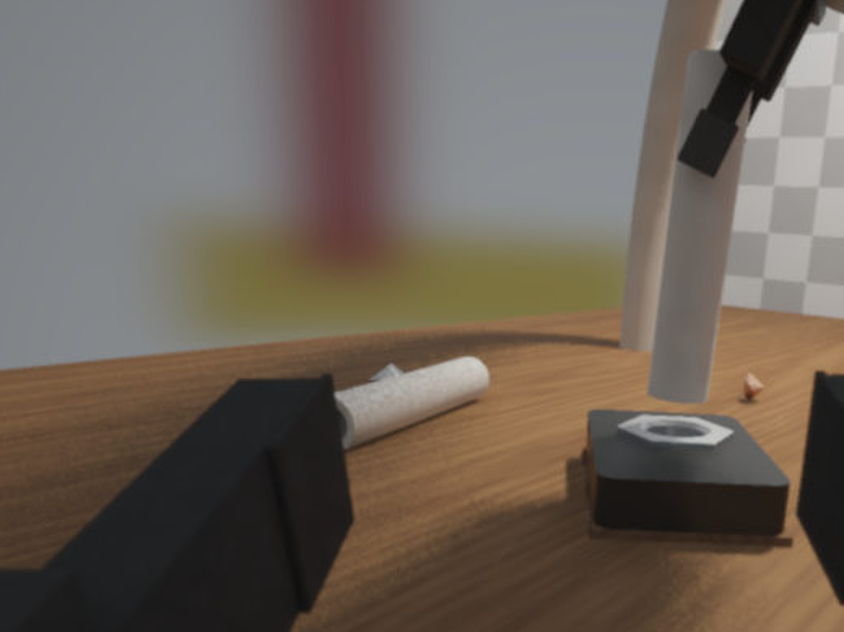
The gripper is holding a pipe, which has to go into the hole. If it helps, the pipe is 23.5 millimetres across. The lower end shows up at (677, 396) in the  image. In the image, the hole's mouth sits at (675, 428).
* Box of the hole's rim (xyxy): [645, 420, 706, 436]
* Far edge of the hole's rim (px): (676, 421)
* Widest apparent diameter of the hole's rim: 61 px
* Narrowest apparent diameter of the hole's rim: 15 px
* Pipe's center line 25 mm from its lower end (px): (685, 332)
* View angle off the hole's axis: 76°
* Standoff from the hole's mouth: 12 mm
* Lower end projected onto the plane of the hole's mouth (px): (674, 426)
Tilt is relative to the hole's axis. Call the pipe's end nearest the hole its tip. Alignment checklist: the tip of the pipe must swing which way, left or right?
right
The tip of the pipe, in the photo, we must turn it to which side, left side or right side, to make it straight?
right
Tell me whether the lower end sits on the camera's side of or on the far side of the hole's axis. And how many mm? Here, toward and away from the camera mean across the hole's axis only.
Unclear from this view: probably between 4 mm to the camera's side and 8 mm to the far side. I'd look again from closer, or from another side.
